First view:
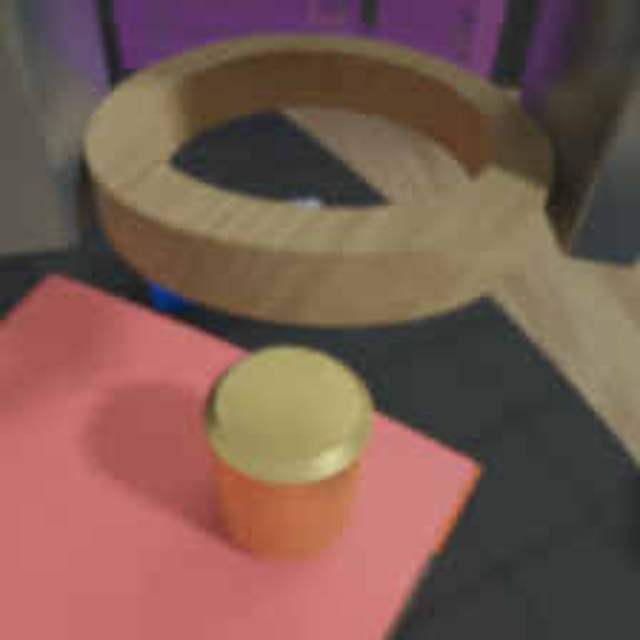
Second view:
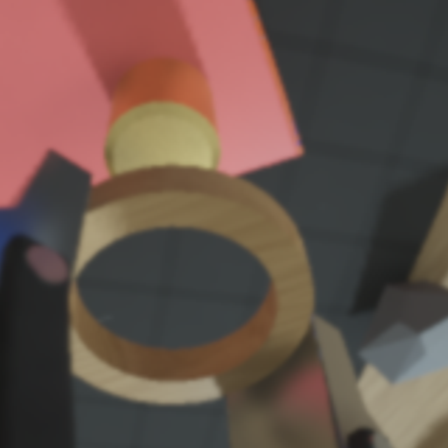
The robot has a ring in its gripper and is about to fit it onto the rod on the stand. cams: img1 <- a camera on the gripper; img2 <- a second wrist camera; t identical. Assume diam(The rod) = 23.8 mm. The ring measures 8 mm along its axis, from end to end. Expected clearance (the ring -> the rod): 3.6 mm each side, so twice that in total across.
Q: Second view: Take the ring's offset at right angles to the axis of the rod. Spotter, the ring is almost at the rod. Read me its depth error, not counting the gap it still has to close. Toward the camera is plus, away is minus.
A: -1 mm

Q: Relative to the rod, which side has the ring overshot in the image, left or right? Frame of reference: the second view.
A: Right

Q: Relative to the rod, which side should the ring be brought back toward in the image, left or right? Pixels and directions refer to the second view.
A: Left
